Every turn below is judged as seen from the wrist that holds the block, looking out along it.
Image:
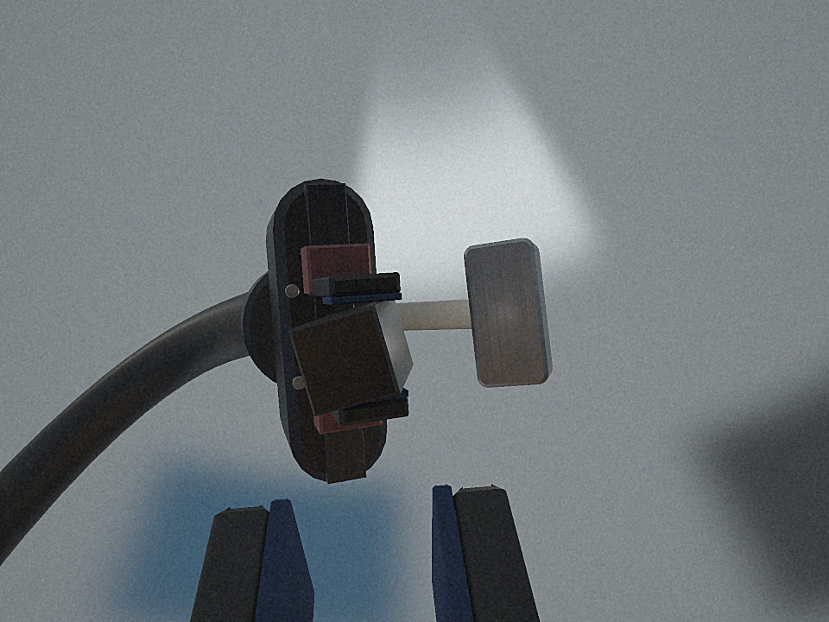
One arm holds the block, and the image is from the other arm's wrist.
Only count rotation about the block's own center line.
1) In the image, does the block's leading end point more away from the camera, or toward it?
toward
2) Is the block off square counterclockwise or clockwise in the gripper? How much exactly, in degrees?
clockwise, 12°
